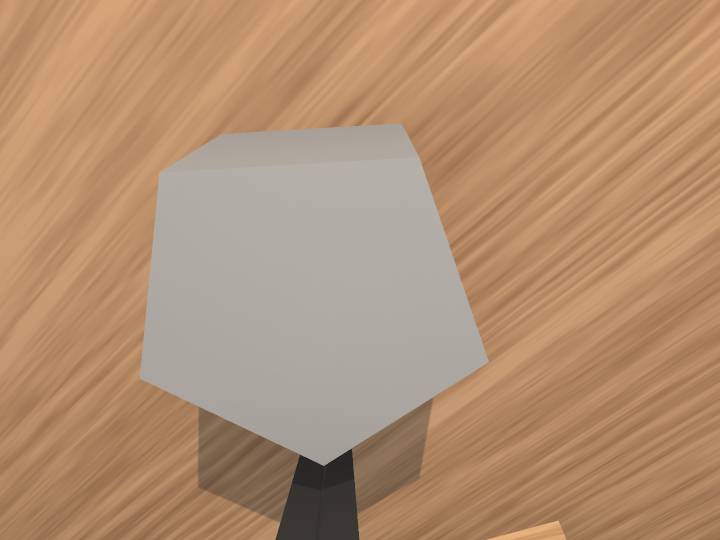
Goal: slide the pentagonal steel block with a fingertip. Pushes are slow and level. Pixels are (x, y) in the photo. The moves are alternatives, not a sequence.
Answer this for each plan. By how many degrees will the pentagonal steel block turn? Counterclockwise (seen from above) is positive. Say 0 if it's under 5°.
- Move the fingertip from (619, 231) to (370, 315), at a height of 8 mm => -32
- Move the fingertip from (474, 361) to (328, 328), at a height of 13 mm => -27
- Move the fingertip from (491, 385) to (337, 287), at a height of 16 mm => 0
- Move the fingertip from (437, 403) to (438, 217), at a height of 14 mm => 39
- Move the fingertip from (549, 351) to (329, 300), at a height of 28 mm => 0
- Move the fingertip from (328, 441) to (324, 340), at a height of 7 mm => 0
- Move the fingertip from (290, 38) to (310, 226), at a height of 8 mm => 0
